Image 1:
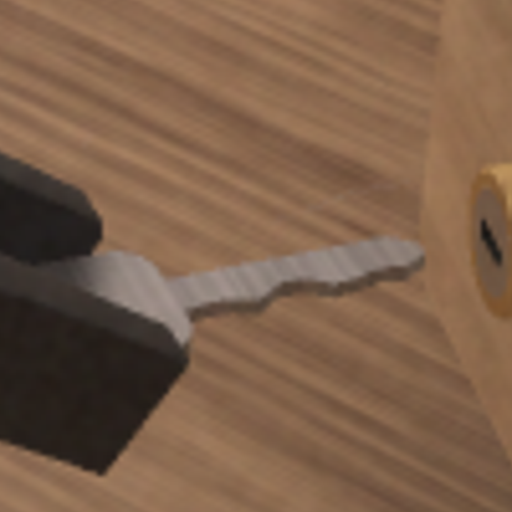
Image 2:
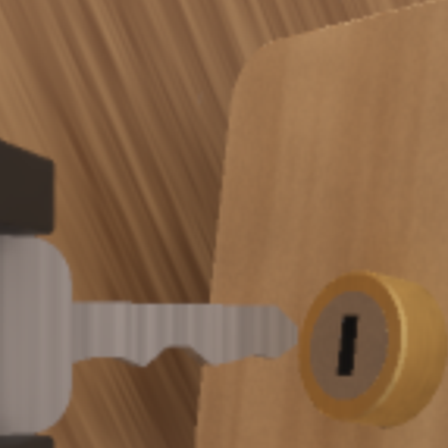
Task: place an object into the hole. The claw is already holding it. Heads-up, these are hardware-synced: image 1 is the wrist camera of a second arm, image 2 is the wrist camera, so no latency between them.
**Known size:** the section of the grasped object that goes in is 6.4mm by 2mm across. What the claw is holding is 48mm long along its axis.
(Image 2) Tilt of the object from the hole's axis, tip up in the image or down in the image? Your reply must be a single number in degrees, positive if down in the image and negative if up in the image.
-8
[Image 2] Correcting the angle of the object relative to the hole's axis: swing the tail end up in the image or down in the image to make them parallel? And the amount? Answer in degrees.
up, 8 deg
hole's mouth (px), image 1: (491, 243)
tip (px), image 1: (421, 255)
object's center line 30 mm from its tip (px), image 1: (167, 306)
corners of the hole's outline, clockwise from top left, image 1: (482, 216), (502, 252), (499, 270), (480, 235)
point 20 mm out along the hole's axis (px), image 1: (318, 262)
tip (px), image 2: (291, 335)
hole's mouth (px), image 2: (347, 345)
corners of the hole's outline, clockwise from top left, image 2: (342, 314), (358, 314), (352, 375), (337, 375)
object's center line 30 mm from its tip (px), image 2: (58, 335)
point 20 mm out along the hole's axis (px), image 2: (210, 320)
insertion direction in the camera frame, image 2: [0.79, 0.13, 0.59]
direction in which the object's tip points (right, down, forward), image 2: [0.80, 0.00, 0.60]
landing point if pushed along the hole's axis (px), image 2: (344, 344)
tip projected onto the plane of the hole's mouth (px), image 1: (490, 247)
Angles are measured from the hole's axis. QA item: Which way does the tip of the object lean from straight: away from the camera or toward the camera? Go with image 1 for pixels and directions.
The tip leans 6° away from the camera.
